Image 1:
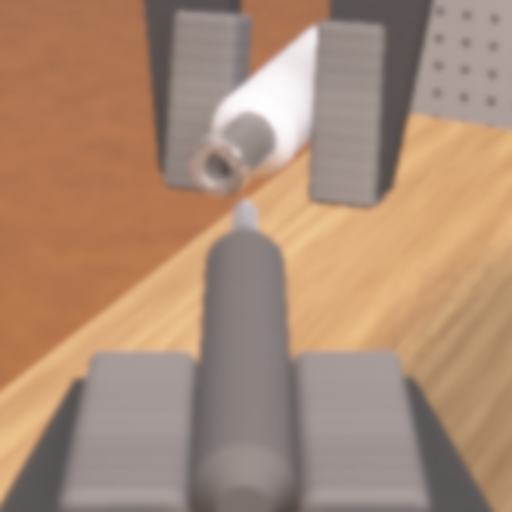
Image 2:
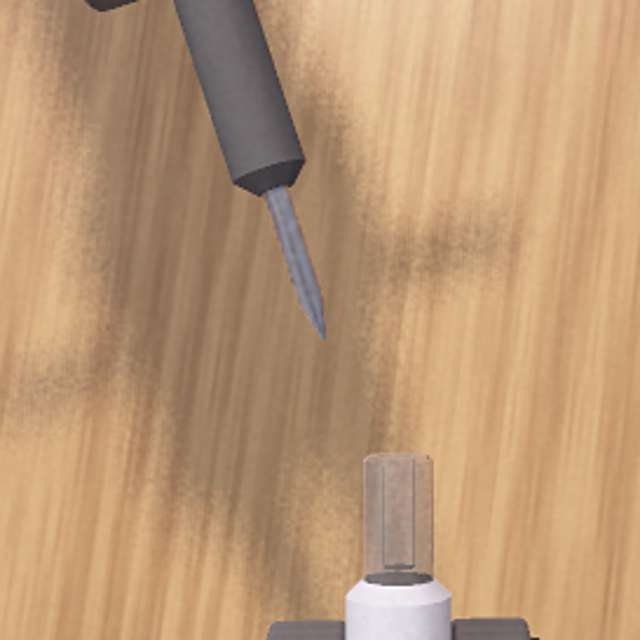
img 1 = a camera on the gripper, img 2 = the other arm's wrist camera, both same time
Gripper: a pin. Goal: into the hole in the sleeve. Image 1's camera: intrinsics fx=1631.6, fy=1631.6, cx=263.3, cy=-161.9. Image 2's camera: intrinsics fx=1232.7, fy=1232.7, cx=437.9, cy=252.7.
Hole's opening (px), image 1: (215, 169)
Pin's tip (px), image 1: (245, 200)
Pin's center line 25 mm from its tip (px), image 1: (244, 316)
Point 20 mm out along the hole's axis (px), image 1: (140, 241)
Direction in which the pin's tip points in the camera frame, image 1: [-0.01, -0.13, 0.99]
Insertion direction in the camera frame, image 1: [0.30, -0.12, 0.95]
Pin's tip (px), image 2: (324, 339)
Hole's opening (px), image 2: (398, 455)
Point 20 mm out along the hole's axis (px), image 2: (397, 227)
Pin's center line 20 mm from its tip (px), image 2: (253, 123)
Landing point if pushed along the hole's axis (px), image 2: (324, 456)
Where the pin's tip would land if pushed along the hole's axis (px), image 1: (277, 166)
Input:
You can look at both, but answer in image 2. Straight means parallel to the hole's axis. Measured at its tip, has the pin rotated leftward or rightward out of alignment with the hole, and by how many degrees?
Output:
Rightward, 18°
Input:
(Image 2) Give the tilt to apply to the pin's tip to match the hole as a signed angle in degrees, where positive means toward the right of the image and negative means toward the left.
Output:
-18°
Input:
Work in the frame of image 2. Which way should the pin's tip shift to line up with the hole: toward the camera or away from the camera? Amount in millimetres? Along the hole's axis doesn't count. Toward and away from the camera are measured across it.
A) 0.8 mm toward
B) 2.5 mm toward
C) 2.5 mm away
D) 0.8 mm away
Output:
D
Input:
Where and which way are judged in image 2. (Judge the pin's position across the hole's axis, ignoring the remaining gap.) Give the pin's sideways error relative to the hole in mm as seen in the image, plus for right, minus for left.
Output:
-6.4 mm
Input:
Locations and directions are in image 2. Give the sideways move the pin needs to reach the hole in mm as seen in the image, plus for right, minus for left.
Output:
+6.4 mm
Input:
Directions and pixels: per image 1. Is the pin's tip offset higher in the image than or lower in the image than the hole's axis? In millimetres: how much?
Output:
1.0 mm higher
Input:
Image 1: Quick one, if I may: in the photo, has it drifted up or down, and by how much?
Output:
Up, 1.0 mm
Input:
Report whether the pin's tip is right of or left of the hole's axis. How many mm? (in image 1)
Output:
6.4 mm right
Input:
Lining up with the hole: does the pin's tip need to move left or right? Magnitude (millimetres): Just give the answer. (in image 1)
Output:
6.4 mm left
